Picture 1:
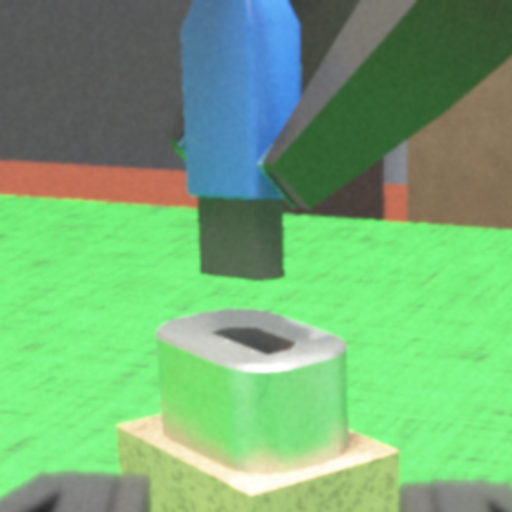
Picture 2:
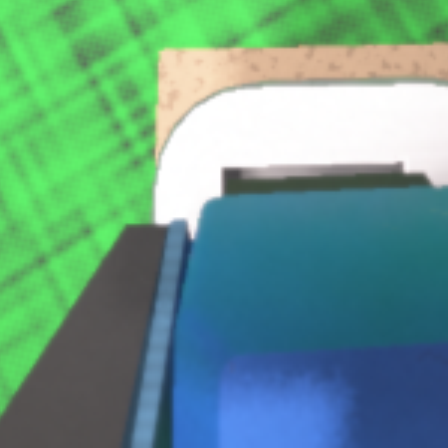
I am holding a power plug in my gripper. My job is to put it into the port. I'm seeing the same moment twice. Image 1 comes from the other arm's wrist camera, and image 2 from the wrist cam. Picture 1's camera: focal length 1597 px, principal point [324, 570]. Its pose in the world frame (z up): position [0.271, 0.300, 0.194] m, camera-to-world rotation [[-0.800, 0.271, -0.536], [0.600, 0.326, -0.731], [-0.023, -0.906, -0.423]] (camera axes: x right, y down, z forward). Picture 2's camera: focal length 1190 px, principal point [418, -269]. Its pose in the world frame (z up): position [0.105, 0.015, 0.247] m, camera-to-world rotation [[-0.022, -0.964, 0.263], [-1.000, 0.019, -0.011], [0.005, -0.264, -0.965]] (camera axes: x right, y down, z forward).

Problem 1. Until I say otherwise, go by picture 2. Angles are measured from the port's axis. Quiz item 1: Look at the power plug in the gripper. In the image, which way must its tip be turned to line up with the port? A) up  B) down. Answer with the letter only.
B

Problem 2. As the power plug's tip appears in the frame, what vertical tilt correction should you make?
Tip tilted down
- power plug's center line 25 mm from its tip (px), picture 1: [242, 153]
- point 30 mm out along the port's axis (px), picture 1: [250, 197]
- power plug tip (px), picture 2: [326, 219]
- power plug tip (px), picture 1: [246, 276]
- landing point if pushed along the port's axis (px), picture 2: [334, 205]
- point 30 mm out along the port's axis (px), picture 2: [287, 246]
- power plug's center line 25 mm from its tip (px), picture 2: [342, 287]
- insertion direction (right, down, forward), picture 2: [-0.01, 0.26, 0.96]
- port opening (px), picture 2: [313, 207]

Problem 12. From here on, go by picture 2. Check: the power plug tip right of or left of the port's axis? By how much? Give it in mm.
2.5 mm right

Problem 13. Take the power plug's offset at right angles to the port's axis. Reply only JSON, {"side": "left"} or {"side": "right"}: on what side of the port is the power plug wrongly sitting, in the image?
{"side": "right"}
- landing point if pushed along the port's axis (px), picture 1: [248, 336]

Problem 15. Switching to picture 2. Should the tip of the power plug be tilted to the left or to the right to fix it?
The tip should be tilted to the right.
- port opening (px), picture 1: [256, 339]

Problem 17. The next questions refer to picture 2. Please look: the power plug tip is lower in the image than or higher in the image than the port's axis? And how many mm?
0.3 mm higher

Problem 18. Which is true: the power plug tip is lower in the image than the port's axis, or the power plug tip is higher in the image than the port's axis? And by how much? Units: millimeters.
0.3 mm higher

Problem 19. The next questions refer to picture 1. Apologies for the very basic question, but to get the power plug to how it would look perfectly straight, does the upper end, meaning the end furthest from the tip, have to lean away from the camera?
No

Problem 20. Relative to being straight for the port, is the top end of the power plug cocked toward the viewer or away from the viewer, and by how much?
Away from the viewer, 9°
